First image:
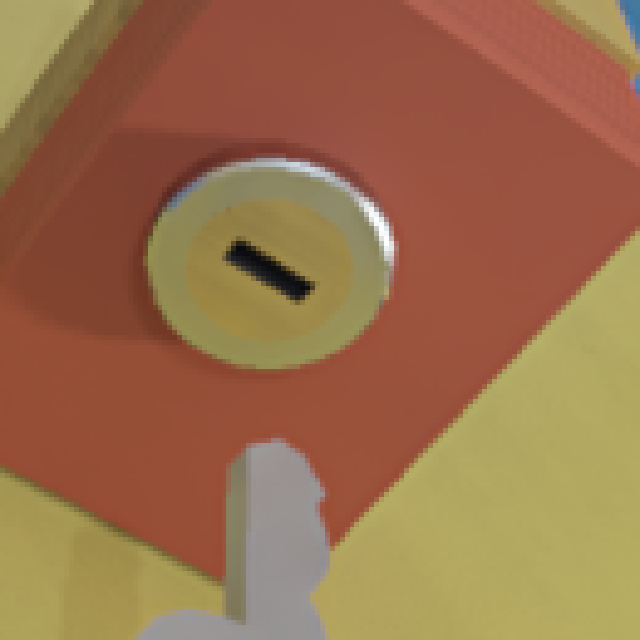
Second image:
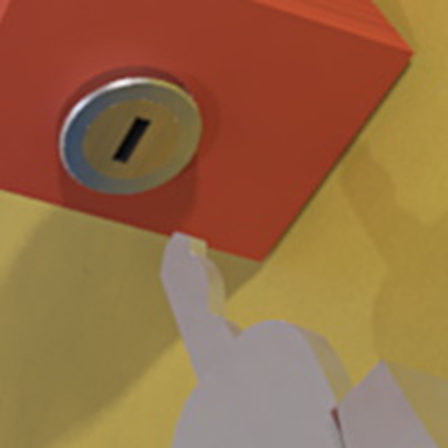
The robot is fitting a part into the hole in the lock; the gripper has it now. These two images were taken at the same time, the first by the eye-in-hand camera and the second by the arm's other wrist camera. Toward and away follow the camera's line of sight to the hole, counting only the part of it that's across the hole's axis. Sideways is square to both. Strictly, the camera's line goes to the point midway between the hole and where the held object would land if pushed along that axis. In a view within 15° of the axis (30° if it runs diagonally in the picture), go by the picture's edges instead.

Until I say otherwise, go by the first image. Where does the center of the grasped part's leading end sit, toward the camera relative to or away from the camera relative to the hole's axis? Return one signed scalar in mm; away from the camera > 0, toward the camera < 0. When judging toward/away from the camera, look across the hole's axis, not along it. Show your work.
The first image: tip at (281, 458), hole at (269, 271)
The second image: tip at (178, 241), hole at (131, 140)
Let g be the gap along the axis, d the offset away from the first image's camera, and s the offset to the right in the first image
s ≈ 0.9 mm
In the first image it looks 13.2 mm out along the axis: 0.52 g + 0.86 d - 0.01 s = 13.2
In the second image it looks 1.0 mm across the axis (right is positive): 0.99 d + 0.14 s = 1.0
Solving: g = 23.9 mm, d = 0.9 mm
Answer: 0.9

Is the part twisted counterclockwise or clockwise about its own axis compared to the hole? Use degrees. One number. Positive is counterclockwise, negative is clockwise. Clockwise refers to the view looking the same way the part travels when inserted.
-3
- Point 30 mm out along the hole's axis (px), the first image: (268, 501)
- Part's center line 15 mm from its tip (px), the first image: (282, 599)
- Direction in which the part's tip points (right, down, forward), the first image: [0.00, -0.68, 0.73]
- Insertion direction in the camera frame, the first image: [0.00, -0.68, 0.73]
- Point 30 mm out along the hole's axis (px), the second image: (184, 279)
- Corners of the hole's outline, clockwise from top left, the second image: (136, 116), (152, 120), (126, 163), (110, 159)
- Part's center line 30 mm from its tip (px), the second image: (249, 423)
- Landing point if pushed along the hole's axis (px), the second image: (136, 133)
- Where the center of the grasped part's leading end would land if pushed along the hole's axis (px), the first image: (280, 280)

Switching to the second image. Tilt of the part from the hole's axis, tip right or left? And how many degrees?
0°
